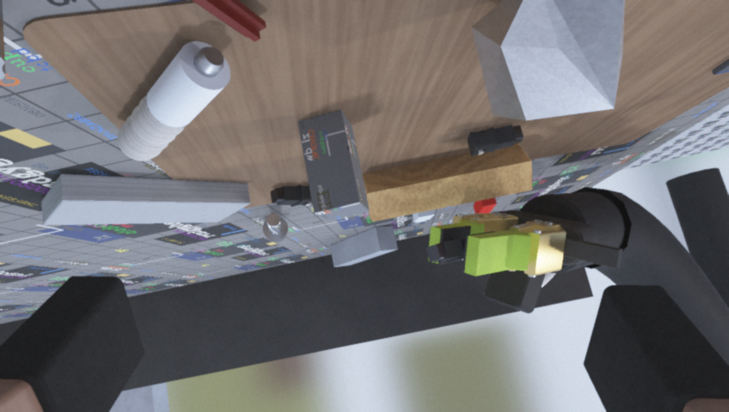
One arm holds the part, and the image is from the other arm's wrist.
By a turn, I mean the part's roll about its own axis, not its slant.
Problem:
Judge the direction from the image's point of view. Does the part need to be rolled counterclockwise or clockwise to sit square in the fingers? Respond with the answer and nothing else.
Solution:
Clockwise
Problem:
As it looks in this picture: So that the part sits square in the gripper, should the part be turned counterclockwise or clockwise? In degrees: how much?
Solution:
26° clockwise
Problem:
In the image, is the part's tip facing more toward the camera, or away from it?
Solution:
Toward
